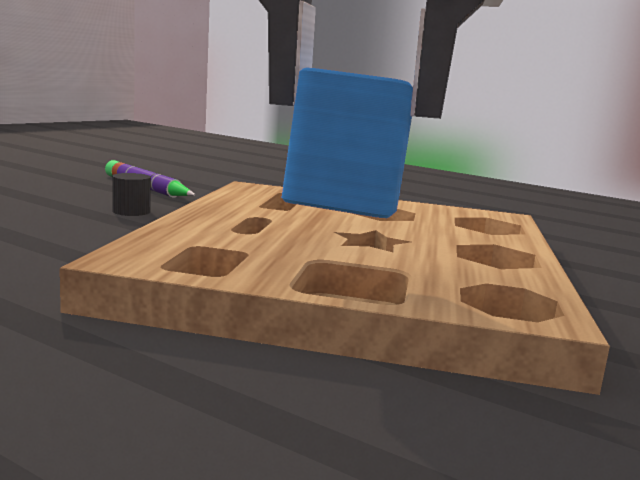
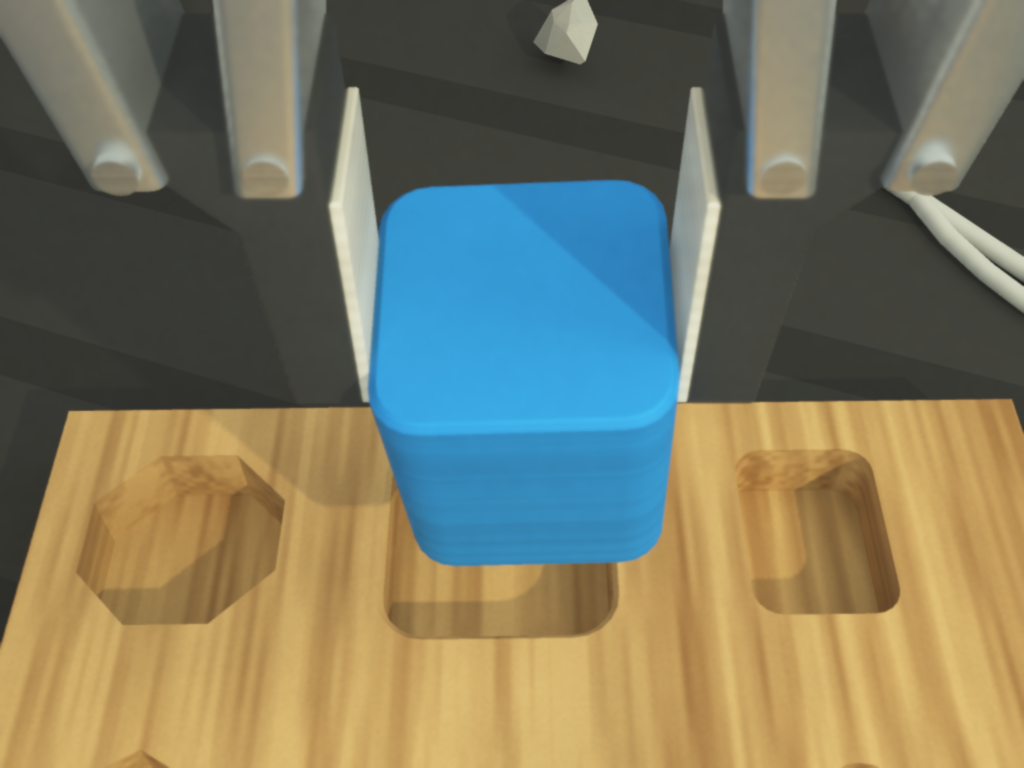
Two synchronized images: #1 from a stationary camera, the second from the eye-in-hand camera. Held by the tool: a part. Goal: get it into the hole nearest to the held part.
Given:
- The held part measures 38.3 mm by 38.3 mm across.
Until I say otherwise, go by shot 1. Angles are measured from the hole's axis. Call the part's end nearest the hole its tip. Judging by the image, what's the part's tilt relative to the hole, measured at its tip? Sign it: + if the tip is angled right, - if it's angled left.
-3.5°
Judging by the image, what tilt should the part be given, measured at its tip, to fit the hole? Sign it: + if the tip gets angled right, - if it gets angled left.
3.5°
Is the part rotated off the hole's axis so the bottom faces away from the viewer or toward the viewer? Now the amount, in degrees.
Toward, 8.0°
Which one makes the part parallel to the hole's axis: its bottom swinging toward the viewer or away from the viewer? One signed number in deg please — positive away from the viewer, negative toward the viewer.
8.0
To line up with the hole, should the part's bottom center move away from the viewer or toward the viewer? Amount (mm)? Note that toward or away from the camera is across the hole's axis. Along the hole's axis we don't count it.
Toward, 2.5 mm
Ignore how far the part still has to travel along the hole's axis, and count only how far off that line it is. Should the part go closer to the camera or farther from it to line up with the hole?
Closer
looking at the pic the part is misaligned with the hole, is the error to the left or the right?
to the left
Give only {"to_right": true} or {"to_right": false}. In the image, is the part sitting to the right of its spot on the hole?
{"to_right": false}
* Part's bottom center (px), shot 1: (341, 207)
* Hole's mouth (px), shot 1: (353, 280)
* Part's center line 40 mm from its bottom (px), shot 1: (358, 95)
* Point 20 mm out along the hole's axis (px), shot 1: (358, 227)
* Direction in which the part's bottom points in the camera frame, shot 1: [-0.15, 0.98, 0.11]
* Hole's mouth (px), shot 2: (498, 531)
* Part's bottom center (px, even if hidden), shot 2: (537, 453)
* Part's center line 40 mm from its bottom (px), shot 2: (524, 316)
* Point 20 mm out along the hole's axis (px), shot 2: (495, 467)
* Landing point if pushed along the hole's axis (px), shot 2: (537, 539)
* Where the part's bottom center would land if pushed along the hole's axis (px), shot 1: (335, 276)
